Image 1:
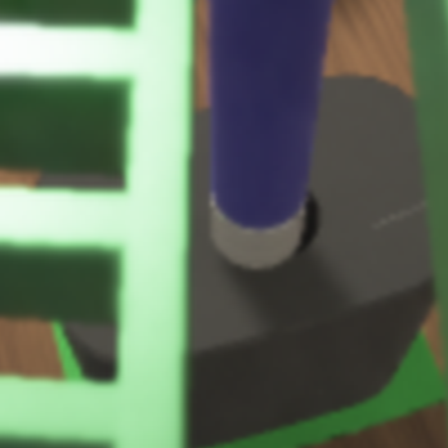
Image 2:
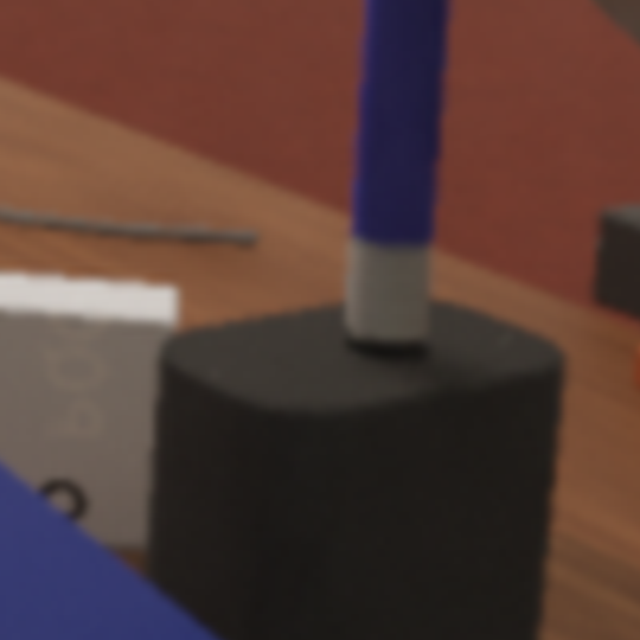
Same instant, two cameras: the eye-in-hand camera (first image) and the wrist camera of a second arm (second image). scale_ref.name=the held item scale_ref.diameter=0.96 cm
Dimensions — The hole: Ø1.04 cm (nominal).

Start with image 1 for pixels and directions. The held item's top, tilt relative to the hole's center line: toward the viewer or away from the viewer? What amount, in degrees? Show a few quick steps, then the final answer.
If it were straight, the held item would be seen about 22° from end-on
It's seen about 23° from end-on
Its top leans 23 - 22 = 1° away from the viewer, so its bottom points toward the viewer
Answer: Away, 1°
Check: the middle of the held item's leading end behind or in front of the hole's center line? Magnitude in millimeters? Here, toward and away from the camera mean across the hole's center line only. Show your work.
Image 1: bottom at (256, 231), hole at (274, 216)
Image 2: bottom at (385, 335), hole at (388, 346)
Let g be the gap along the axis, d the offset away from image 1's camera, and s the offset to the right in image 1
s ≈ -1.8 mm
In image 1 it looks -1.9 mm out along the axis: 0.39 g + 0.92 d + 0.02 s = -1.9
In image 2 it looks 1.3 mm out along the axis: 0.95 g + 0.28 d + 0.12 s = 1.3
Solving: g = 2.5 mm, d = -3.1 mm
Answer: In front, 3.1 mm
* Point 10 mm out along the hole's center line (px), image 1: (278, 181)
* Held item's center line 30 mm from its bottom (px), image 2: (402, 78)
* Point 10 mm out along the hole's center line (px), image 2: (395, 264)
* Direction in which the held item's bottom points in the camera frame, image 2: [-0.05, 0.99, 0.11]
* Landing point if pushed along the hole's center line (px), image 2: (383, 355)
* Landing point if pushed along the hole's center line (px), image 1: (255, 239)
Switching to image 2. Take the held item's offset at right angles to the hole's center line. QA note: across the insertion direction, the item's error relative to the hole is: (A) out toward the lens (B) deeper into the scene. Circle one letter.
A
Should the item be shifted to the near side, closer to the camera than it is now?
No
